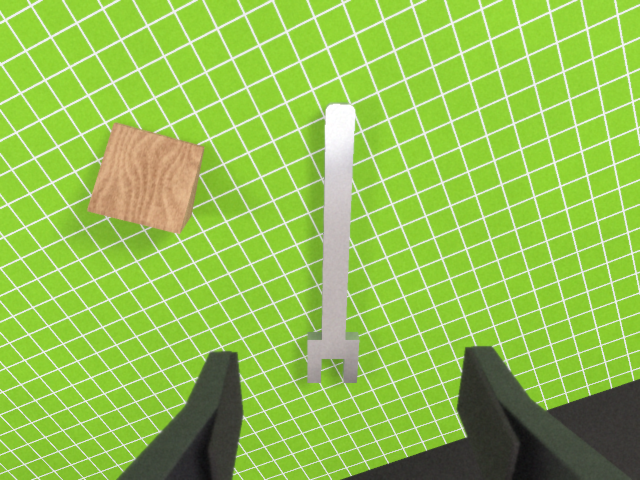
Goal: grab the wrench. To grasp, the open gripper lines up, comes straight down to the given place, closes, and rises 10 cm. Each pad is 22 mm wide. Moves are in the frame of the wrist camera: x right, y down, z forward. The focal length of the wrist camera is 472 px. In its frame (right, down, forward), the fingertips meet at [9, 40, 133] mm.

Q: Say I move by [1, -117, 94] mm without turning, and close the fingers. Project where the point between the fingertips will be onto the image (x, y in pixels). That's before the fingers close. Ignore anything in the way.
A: [339, 79]

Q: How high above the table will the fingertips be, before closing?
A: 4 mm

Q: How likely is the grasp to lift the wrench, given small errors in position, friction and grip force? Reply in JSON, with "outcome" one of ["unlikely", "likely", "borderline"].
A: {"outcome": "unlikely"}

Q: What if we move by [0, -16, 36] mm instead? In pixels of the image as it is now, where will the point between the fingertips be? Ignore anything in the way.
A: [344, 306]

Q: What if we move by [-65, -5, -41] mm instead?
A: [29, 419]

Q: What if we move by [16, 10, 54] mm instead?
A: [381, 366]

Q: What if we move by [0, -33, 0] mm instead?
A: [350, 263]
